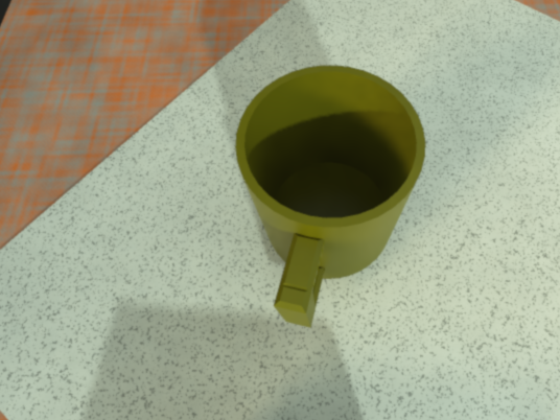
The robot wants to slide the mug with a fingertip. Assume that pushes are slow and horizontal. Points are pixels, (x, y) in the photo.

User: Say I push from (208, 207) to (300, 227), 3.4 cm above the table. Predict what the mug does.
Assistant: It slides, and turns counterclockwise by about 15° (seen from above).

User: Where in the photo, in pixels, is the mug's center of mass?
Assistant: (326, 200)

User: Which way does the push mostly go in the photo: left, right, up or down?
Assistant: right
